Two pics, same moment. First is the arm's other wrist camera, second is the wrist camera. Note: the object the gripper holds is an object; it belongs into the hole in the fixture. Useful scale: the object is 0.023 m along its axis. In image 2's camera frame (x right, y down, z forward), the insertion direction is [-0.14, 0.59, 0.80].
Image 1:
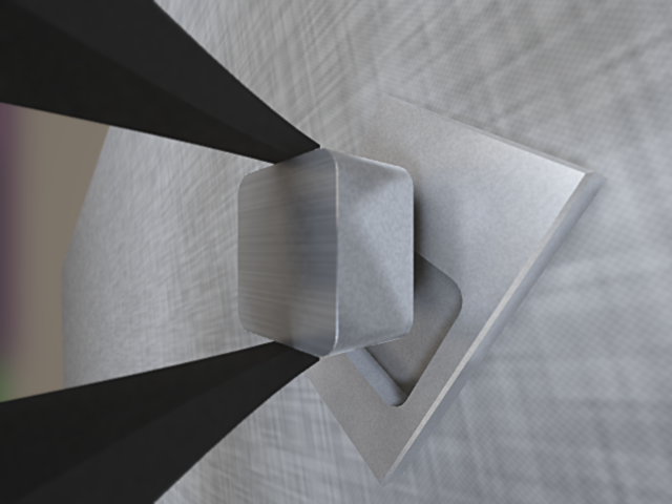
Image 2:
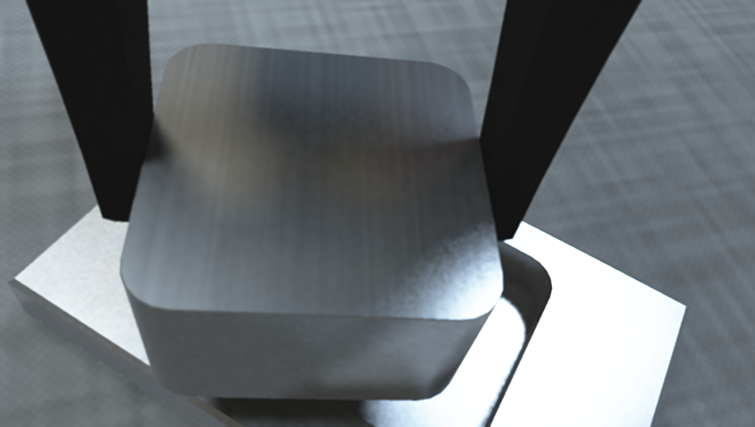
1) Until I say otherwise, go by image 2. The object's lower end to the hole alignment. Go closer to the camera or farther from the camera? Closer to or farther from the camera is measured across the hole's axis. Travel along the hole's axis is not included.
farther
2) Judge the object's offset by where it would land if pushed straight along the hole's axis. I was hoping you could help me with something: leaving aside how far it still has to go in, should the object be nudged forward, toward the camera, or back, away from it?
back
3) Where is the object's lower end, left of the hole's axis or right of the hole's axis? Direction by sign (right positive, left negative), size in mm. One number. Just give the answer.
-15.6
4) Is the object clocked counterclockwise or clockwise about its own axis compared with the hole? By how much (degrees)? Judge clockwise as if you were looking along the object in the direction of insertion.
counterclockwise, 32°
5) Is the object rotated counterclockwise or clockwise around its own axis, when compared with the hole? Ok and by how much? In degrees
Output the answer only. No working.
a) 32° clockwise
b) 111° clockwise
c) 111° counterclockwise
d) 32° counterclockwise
d
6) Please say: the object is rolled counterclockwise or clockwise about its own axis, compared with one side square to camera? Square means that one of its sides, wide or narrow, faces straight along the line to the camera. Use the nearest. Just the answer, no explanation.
counterclockwise
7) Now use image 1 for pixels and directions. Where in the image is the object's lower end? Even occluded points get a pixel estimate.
(351, 252)
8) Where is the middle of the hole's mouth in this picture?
(378, 308)
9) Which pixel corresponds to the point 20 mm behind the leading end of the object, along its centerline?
(288, 252)
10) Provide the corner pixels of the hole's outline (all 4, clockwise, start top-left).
(361, 211), (472, 293), (396, 416), (316, 318)
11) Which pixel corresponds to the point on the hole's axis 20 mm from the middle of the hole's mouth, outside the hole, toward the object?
(323, 316)
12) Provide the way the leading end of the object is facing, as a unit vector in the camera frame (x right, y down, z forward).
[0.75, 0.00, 0.66]
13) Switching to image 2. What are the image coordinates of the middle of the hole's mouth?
(405, 299)
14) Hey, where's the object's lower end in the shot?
(310, 265)
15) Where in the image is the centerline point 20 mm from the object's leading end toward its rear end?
(319, 179)
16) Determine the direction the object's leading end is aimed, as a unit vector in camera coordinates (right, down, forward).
[-0.14, 0.59, 0.80]
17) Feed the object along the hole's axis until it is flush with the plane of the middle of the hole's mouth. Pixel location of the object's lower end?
(306, 298)
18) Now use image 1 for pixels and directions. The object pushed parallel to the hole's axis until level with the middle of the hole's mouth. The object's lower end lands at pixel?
(376, 252)
